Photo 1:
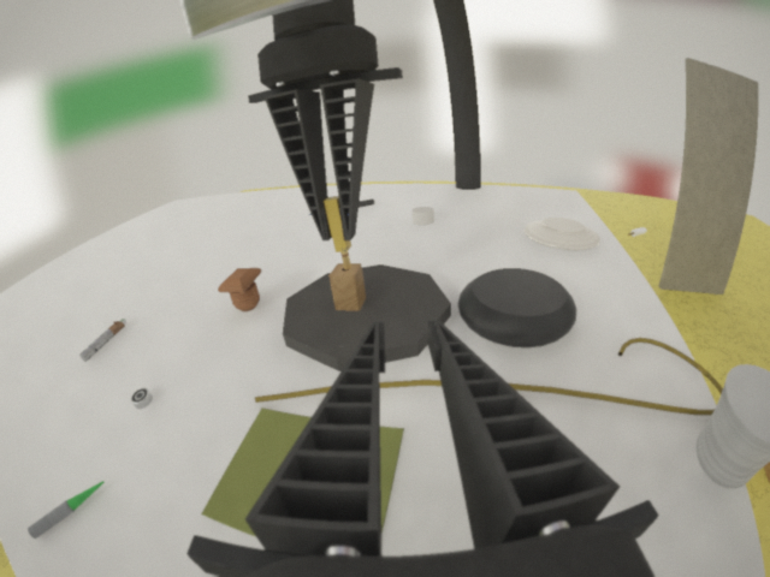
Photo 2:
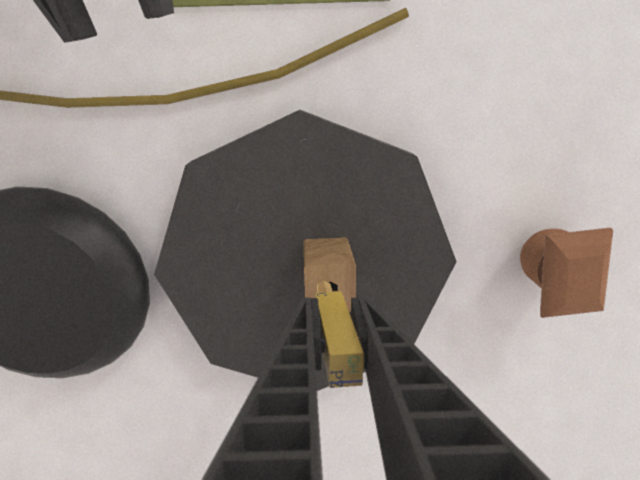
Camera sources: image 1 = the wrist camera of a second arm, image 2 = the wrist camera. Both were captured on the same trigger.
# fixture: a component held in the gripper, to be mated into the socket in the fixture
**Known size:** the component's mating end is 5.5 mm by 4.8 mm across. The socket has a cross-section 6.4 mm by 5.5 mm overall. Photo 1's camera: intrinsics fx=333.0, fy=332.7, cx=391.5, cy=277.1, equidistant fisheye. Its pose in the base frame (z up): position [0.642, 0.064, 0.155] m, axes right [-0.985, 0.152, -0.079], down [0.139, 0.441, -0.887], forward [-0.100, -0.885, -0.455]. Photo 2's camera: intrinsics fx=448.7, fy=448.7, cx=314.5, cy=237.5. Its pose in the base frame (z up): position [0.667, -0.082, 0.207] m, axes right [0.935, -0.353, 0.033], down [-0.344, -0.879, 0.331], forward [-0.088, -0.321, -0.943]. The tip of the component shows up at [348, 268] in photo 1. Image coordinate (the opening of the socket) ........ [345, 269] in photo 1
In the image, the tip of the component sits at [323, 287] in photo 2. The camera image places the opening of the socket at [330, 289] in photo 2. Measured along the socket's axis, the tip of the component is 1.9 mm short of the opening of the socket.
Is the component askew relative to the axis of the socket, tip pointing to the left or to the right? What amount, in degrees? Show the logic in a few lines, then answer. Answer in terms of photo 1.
Tip at [348, 268]
50 mm back along its center line: [333, 200]
If it were straight, that would be at [338, 200]
The difference has a component of 4.9 px to the left
At about 1.51 px/mm, that's 4.9 / 1.51 = 3.2 mm
Its tail end leans asin(3.2 / 50) = 4° that way, so its tip points to the right
So: right, 4 degrees

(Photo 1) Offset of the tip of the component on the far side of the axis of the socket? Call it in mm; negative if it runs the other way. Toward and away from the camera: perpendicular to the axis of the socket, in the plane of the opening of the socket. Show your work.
Photo 1: tip at [348, 268], socket at [345, 269]
Photo 2: tip at [323, 287], socket at [330, 289]
Let g be the gap along the axis, d the offset away from photo 1's camera, and s the offset to the right in photo 1
s ≈ 1.9 mm
In photo 1 it looks 0.6 mm out along the axis: 0.91 g + 0.42 d = 0.6
In photo 2 it looks -1.1 mm out along the axis: 0.44 g + 0.87 d + 0.22 s = -1.1
Solving: g = 1.9 mm, d = -2.7 mm
So: -2.7

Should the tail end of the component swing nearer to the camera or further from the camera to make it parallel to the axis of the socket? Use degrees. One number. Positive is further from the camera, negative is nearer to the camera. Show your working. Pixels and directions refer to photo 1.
If it were straight, the component would be seen about 65° from end-on
It's seen about 66° from end-on
Its tail end leans 66 - 65 = 1° further from the camera, so its tip points nearer to the camera
So: -1

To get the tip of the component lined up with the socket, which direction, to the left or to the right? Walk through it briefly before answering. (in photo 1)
Tip at [348, 268], socket at [345, 269]
Gap along the axis ≈ 1.9 mm
Pushed straight in, it lands at [348, 270]
Its miss has a component of 2.6 px to the right
Scale that way ≈ 1.38 px/mm
Offset = 2.6 / 1.38 = 1.9 mm
So: left
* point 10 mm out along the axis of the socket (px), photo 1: [343, 256]
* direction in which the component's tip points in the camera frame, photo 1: [0.15, 0.88, 0.45]
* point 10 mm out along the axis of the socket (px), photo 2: [332, 301]
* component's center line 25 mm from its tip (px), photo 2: [332, 320]
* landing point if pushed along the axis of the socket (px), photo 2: [323, 284]
